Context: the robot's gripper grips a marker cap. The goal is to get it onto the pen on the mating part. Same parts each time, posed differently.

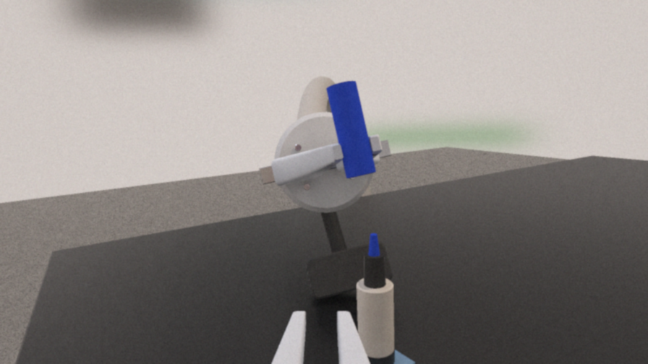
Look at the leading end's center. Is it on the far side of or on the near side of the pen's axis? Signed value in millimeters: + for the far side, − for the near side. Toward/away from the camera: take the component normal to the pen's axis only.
-5.9

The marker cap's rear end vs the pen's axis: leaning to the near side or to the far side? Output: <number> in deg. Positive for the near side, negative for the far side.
-9

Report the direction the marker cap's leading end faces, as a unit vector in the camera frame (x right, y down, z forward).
[0.22, 0.98, 0.02]

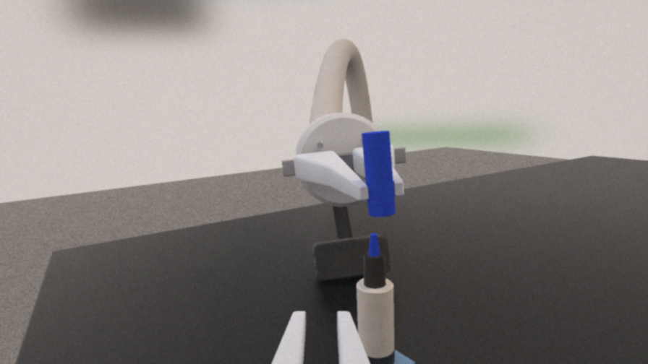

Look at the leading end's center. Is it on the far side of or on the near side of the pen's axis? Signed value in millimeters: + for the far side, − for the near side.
+13.3

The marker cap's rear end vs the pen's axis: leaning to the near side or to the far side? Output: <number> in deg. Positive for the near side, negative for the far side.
-1

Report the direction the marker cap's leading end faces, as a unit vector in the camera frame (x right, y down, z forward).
[0.10, 0.98, 0.17]

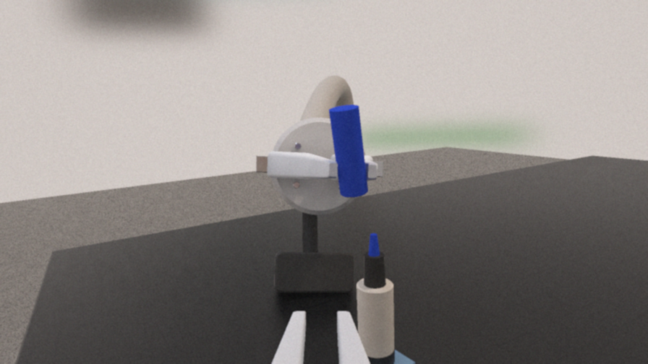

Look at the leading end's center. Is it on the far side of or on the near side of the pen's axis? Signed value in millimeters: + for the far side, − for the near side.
+5.9

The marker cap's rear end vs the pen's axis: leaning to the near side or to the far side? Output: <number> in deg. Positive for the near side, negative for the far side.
+9

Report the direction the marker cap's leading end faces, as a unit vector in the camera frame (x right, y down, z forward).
[0.14, 0.93, 0.34]

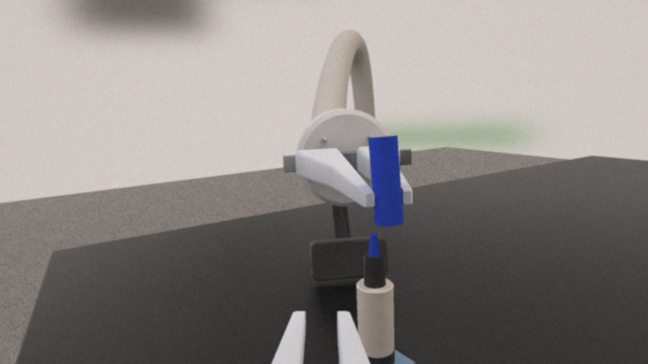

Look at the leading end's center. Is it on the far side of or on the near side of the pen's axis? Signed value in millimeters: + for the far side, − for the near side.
+1.6

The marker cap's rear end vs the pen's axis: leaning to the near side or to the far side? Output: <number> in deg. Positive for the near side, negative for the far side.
-5

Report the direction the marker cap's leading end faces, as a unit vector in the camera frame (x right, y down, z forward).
[0.09, 0.99, 0.10]

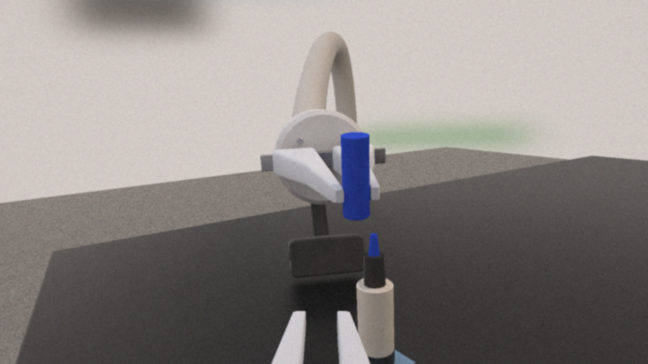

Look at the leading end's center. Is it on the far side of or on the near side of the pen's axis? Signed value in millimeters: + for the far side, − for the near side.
+11.5

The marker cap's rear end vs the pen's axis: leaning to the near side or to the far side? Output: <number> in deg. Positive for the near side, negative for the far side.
+9

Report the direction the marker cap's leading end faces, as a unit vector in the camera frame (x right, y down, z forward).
[0.05, 0.94, 0.34]

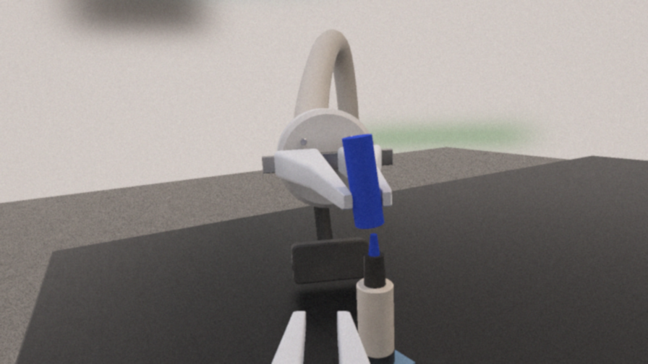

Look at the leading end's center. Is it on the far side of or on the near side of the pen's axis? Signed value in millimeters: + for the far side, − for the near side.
-4.0

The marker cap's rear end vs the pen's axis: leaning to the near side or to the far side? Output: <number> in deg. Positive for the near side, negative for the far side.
0

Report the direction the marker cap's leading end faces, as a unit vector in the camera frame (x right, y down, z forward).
[0.16, 0.97, 0.18]

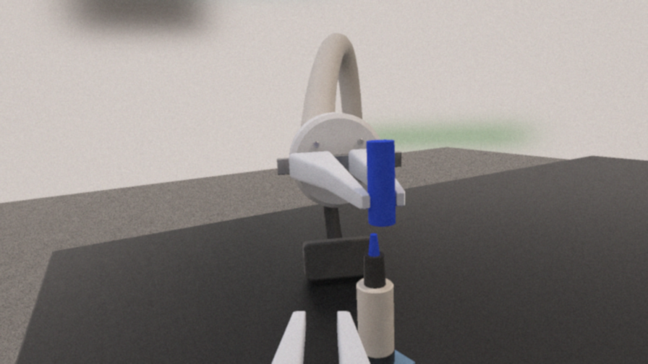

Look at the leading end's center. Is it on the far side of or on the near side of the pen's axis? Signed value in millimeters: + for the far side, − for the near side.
+11.0

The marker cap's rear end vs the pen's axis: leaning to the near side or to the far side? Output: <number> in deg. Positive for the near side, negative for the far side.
0

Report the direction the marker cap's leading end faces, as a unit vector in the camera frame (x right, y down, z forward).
[0.05, 0.98, 0.19]

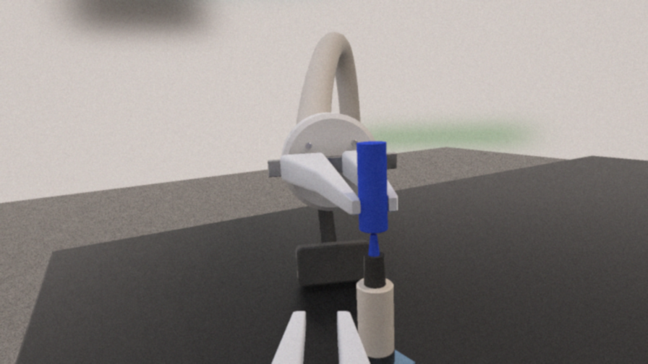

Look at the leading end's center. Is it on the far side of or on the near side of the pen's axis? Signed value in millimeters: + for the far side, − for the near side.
0.0

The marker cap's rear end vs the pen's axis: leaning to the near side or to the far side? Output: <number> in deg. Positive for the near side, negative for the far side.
0

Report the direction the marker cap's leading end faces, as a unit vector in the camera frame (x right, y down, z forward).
[0.05, 0.98, 0.19]
